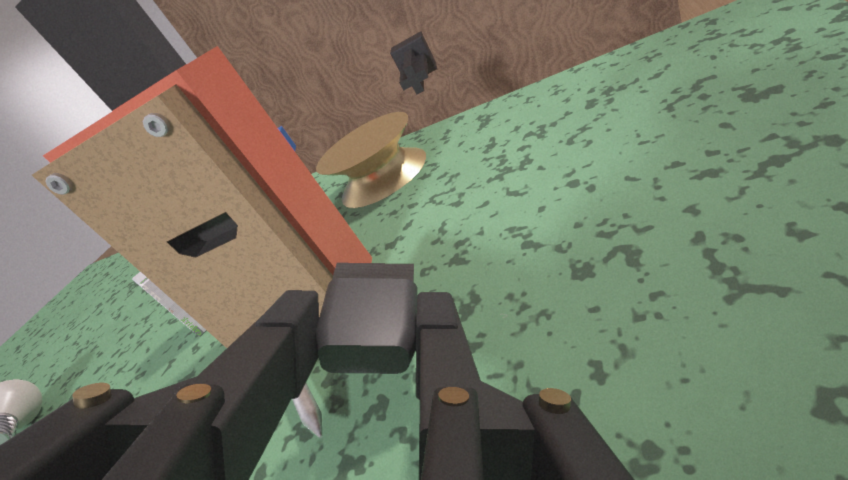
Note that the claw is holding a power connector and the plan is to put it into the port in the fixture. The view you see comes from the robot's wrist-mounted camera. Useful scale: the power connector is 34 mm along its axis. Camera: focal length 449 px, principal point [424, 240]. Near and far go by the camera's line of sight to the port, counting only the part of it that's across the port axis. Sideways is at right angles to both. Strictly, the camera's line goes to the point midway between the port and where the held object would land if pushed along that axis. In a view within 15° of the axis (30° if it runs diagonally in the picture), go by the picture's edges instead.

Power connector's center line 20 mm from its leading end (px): [369, 319]
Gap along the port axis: 5.4 mm
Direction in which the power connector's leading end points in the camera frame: [0.00, -0.58, 0.82]
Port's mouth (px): [205, 237]
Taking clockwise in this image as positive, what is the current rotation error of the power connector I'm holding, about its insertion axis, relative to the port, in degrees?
+28°
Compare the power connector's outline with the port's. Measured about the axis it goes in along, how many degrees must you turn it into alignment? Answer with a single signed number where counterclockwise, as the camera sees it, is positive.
+28 degrees
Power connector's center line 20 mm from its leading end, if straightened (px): [369, 319]
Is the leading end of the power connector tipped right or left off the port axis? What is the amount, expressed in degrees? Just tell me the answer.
0°
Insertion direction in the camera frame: [0.00, -0.58, 0.82]
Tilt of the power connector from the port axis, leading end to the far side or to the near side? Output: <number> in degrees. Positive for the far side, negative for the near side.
0
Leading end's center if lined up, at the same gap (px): [198, 247]
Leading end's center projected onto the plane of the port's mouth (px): [377, 262]
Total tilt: 0°
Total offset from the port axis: 53.8 mm
